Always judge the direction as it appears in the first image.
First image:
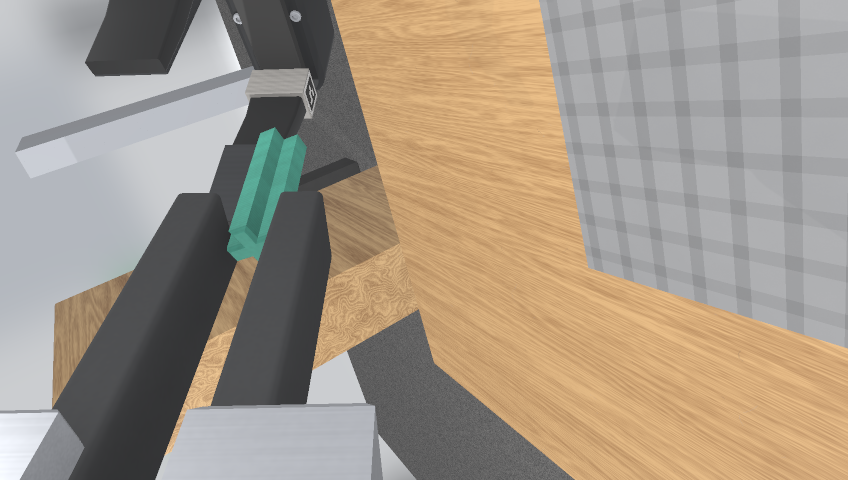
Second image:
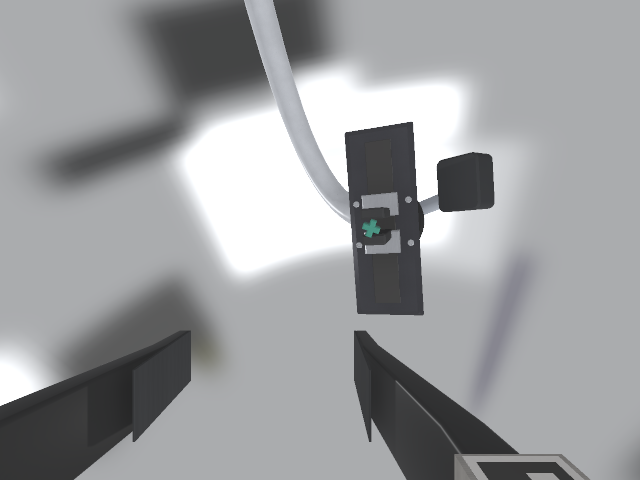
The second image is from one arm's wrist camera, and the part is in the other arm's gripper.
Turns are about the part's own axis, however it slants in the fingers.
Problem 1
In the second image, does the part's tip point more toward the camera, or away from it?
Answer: Toward
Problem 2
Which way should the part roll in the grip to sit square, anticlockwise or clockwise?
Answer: Clockwise
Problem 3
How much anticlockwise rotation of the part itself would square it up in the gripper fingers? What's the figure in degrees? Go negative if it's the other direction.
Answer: -23
